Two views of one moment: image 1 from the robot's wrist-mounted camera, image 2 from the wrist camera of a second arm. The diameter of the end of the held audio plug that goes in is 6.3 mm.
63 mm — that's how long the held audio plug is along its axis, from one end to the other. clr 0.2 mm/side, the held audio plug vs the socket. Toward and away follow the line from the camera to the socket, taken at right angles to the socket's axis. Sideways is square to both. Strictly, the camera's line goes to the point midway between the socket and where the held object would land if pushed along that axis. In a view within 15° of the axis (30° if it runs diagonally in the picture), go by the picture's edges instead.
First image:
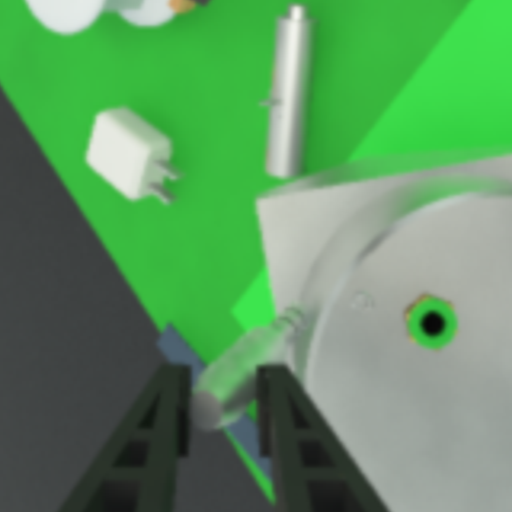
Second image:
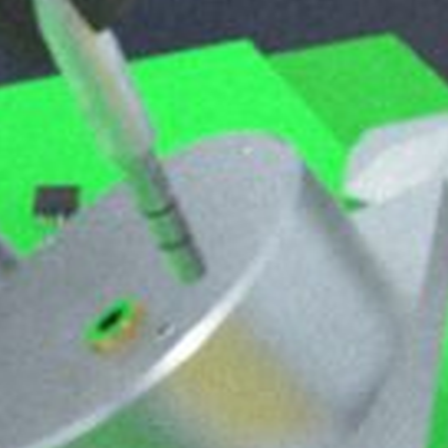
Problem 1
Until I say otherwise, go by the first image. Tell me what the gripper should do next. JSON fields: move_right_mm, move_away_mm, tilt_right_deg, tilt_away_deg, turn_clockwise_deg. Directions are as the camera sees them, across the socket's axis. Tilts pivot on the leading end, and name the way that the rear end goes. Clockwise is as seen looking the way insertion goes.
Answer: {"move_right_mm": 26.4, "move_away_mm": 22.6, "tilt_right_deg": 17, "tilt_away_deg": 12, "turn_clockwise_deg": 0}
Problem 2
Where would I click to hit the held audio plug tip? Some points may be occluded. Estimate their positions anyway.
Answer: (301, 312)
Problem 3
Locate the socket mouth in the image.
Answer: (432, 323)
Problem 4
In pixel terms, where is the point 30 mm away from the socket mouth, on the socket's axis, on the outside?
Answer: (470, 367)
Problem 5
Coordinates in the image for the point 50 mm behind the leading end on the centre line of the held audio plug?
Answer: (232, 383)
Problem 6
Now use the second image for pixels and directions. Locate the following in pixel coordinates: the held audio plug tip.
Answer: (191, 275)
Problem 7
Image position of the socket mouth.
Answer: (110, 320)
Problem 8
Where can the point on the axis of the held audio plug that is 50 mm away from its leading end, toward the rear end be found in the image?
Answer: (82, 44)
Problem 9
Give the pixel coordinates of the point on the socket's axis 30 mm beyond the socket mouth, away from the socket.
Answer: (15, 213)
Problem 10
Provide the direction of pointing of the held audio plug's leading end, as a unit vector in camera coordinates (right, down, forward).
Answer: [0.44, 0.78, 0.44]
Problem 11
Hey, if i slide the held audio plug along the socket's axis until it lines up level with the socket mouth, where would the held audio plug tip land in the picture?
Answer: (222, 311)
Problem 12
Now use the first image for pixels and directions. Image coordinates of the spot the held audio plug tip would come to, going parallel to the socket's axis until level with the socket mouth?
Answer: (297, 302)
